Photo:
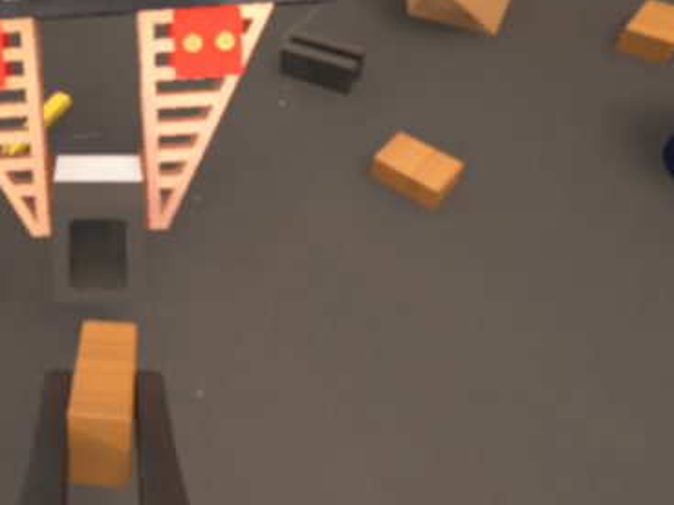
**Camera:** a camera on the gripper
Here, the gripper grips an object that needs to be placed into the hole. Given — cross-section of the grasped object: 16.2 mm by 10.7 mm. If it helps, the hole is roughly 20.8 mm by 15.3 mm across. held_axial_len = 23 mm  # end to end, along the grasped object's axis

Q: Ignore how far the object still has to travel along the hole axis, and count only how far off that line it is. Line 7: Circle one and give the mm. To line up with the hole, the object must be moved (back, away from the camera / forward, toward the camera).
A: Forward, toward the camera, 4.5 mm

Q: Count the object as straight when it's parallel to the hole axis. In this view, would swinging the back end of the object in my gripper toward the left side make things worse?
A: Yes

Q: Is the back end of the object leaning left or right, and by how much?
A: Left, 5°

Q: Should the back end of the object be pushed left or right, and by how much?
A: Right, 5°

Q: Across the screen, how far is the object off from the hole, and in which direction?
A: 2.7 mm to the right

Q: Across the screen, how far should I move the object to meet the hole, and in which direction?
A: 2.7 mm to the left

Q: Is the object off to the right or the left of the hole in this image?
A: The right
